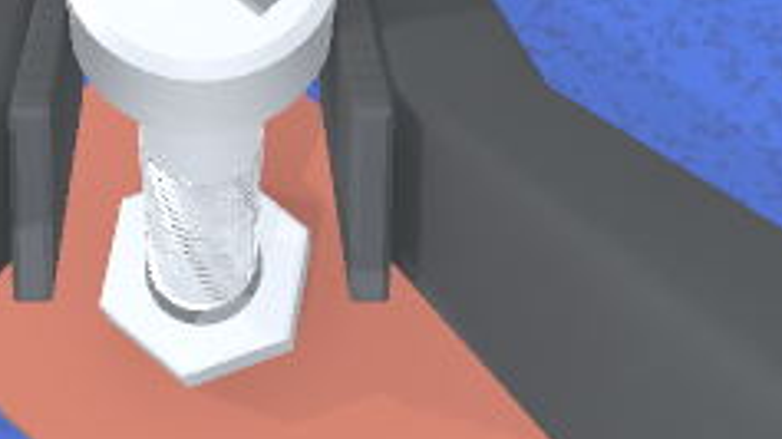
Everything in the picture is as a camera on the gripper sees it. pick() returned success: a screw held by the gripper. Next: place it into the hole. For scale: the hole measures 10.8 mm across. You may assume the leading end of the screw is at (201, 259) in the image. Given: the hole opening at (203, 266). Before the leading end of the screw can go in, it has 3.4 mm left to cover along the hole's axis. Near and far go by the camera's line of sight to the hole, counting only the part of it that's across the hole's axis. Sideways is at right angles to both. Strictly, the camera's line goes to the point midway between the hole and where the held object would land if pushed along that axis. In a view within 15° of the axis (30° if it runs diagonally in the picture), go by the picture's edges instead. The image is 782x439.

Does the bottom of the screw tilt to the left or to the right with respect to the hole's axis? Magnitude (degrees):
left, 9°
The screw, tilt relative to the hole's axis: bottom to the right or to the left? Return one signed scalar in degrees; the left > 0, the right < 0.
9
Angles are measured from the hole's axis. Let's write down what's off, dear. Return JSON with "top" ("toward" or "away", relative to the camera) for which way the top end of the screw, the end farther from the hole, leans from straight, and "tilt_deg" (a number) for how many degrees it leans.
{"top": "away", "tilt_deg": 4}
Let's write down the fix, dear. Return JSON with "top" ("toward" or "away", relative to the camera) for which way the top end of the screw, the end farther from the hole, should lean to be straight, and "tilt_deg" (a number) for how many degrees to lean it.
{"top": "toward", "tilt_deg": 4}
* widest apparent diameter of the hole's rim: 119 px
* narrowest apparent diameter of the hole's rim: 115 px
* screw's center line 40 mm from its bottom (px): (201, 59)
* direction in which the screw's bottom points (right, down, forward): [0.00, 0.53, 0.85]
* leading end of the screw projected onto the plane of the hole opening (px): (205, 269)
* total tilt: 9°
